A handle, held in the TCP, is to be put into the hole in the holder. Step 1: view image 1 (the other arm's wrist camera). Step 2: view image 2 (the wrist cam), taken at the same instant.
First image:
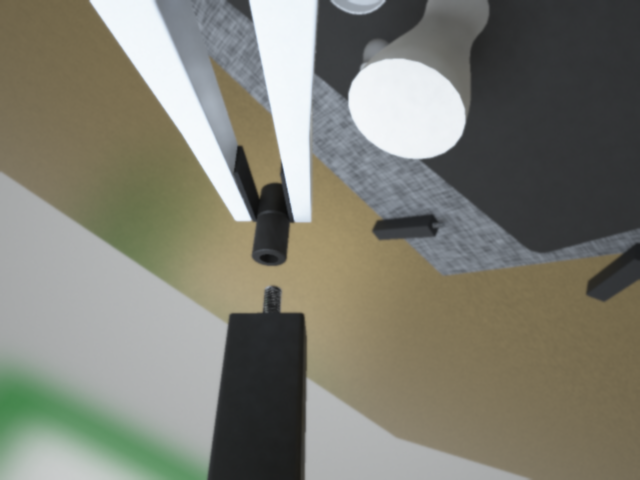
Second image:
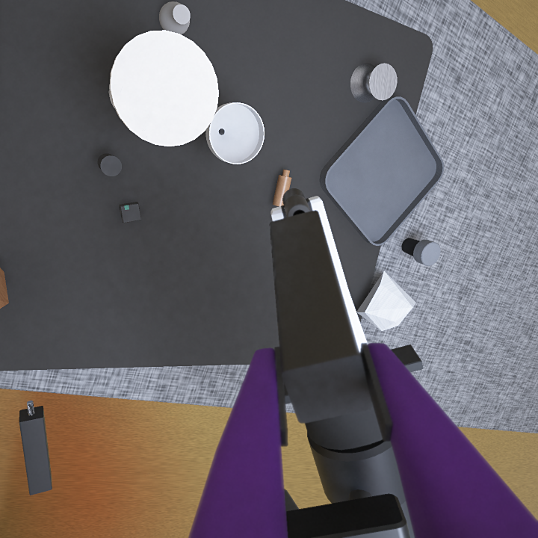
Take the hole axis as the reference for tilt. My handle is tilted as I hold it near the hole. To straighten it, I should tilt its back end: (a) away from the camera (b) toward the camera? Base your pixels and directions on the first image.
a
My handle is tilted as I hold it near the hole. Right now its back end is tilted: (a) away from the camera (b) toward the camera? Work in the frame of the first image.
b
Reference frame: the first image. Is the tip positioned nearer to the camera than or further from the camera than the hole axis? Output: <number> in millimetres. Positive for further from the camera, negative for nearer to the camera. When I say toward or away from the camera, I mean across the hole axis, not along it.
0
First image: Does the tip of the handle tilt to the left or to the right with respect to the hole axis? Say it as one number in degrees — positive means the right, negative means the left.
-1.8
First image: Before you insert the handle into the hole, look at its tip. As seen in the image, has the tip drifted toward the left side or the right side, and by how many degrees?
The left side, 1.8 degrees
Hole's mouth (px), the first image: [269, 258]
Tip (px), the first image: [273, 289]
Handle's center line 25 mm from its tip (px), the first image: [268, 363]
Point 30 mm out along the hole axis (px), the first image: [258, 344]
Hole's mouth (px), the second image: [299, 216]
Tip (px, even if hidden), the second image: [296, 223]
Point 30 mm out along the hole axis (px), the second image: [307, 238]
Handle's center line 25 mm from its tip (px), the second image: [301, 249]
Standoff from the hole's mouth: 11 mm
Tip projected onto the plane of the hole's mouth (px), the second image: [294, 215]
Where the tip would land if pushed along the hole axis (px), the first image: [276, 260]
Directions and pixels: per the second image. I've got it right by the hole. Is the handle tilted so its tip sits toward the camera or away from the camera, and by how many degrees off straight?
Tip toward the camera, 5.4°
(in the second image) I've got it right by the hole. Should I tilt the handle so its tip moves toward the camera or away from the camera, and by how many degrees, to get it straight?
Tip away from the camera, 5.4°
